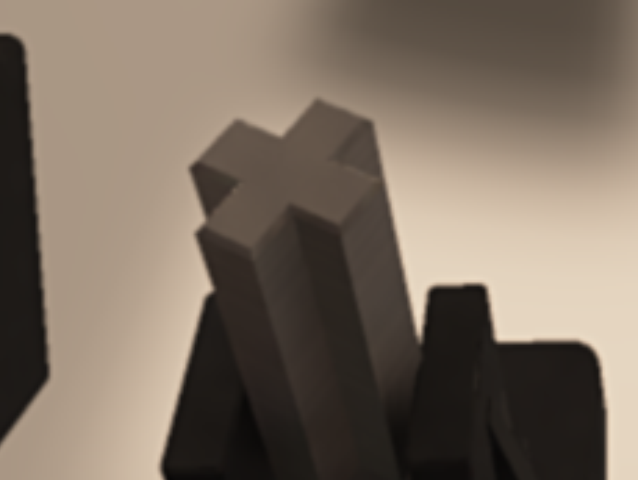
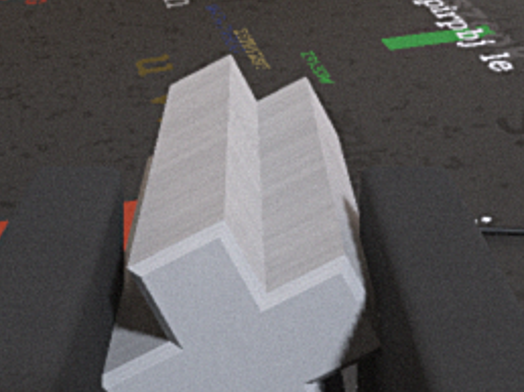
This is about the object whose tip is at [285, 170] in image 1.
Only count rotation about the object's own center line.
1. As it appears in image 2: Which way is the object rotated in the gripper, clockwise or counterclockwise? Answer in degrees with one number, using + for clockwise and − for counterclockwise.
-28
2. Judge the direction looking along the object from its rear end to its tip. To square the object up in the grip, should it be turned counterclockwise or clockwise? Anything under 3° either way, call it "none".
clockwise
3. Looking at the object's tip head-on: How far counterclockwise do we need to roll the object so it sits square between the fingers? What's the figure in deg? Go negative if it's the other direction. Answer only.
+28
